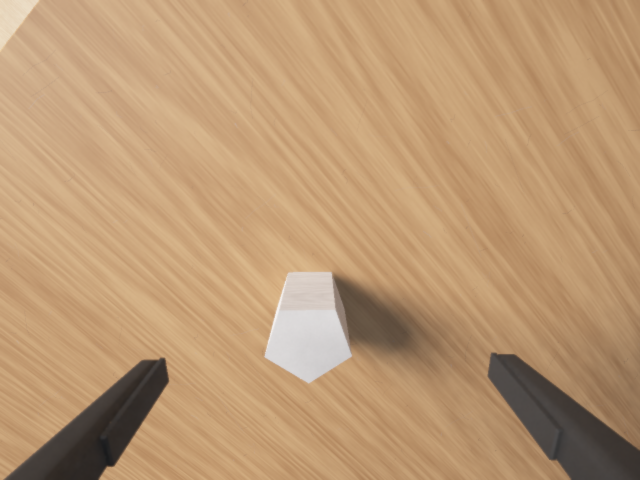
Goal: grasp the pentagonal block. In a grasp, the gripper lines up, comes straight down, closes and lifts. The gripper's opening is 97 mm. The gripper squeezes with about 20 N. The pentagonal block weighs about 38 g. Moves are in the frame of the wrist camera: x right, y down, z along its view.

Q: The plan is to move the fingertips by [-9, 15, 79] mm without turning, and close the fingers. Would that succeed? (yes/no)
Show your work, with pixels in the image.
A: Open fingertips: [219, 337] and [395, 335]
Their height above the table: 11 mm
Way in: clear.
The fingers overlap it by 33 mm from their tips.
They meet a corner or a slope.
That's too steep for friction to hold.
Answer: no

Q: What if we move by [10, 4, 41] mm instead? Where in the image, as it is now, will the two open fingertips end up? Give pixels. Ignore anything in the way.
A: [237, 338] and [462, 335]

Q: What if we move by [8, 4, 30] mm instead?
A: [224, 349] and [469, 345]

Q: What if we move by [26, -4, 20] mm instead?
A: [265, 336] and [530, 331]

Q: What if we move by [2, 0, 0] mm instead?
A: [175, 369] and [496, 364]

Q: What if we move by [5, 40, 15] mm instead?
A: [202, 464] and [479, 460]

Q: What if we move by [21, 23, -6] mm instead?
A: [230, 457] and [572, 452]
